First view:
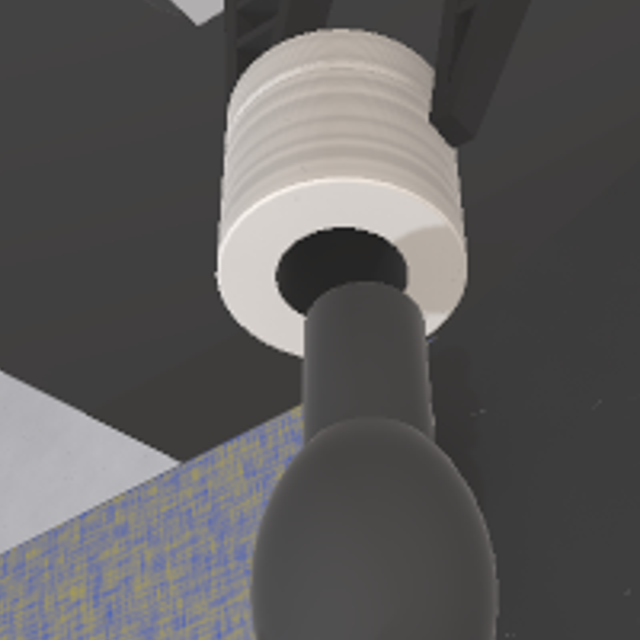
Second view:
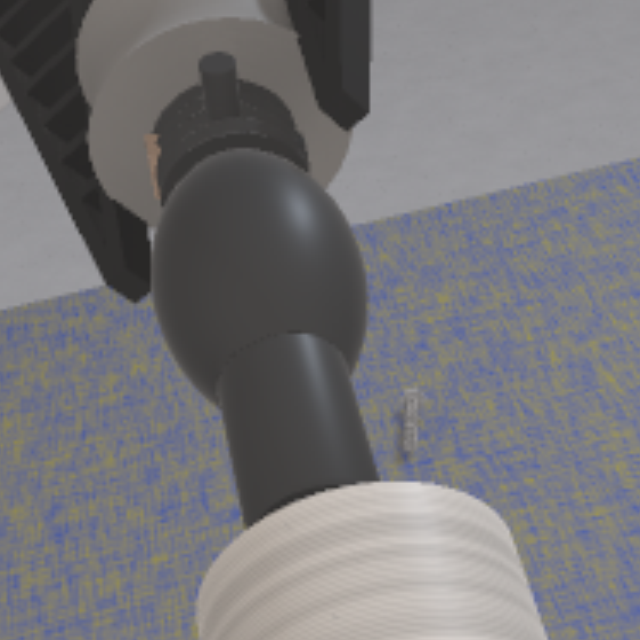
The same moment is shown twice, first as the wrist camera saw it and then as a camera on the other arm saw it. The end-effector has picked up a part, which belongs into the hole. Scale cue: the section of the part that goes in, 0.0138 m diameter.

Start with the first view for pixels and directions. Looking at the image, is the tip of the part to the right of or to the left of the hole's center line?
Right
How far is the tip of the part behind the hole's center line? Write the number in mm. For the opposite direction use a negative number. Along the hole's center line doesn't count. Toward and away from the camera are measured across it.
-0.3
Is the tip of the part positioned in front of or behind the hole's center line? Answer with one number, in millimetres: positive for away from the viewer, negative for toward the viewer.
-0.3
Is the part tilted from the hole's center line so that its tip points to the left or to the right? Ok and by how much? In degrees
0°
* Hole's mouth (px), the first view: [342, 277]
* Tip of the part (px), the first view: [364, 323]
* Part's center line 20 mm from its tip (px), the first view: [368, 460]
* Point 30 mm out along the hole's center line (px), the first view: [345, 477]
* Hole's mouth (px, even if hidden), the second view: [357, 586]
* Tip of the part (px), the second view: [319, 531]
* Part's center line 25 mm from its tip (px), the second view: [274, 349]
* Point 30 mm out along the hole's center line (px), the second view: [298, 357]
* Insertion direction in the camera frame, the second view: [0.21, 0.73, -0.65]
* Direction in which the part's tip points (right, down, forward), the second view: [0.22, 0.73, -0.65]
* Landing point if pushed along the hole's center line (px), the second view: [335, 598]
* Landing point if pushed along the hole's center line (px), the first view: [362, 275]
